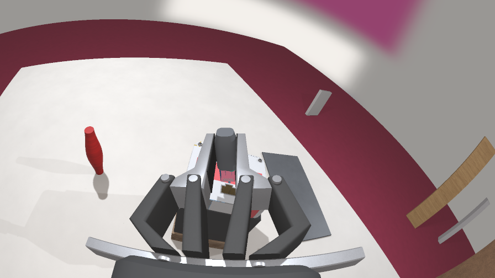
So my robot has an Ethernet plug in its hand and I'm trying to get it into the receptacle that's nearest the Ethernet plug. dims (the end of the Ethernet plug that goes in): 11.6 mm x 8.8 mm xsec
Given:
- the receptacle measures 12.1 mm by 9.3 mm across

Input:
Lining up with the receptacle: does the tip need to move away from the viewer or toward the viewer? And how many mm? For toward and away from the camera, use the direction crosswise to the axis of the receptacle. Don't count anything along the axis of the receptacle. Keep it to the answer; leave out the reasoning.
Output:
1.0 mm toward
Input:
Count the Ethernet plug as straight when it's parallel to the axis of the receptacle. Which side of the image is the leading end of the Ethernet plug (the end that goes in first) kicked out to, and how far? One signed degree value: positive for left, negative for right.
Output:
-20.1°
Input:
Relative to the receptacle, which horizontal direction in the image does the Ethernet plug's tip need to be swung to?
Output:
Left
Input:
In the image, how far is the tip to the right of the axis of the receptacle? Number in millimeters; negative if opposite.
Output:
-4.5
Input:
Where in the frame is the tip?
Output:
(228, 178)
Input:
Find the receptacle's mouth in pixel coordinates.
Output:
(228, 190)
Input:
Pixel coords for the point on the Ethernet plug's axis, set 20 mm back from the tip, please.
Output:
(227, 159)
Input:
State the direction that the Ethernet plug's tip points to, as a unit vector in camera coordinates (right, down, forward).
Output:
[0.00, 0.79, 0.61]
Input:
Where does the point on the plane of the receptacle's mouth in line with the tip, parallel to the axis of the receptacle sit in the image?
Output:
(224, 187)
